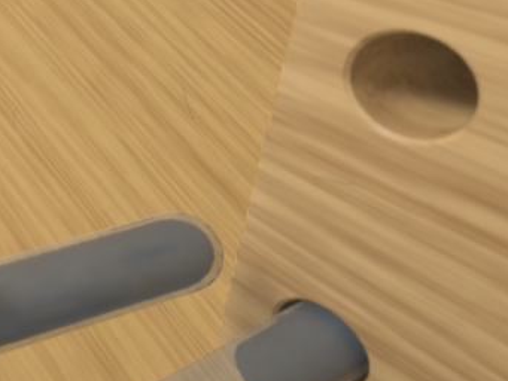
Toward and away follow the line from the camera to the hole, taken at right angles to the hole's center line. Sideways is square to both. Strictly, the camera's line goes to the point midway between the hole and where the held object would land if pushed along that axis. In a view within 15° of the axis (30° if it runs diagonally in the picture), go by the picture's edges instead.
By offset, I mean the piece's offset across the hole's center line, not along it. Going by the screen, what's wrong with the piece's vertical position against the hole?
It's low
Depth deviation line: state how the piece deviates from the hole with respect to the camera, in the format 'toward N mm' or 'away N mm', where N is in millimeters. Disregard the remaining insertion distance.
away 22 mm
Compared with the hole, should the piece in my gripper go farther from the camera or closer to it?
It should go closer to the camera.
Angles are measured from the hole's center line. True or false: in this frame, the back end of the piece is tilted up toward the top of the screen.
True
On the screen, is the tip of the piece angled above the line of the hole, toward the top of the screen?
No
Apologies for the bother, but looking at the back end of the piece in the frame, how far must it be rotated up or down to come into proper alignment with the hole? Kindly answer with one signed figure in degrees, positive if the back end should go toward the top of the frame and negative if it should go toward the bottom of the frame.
-7.6°
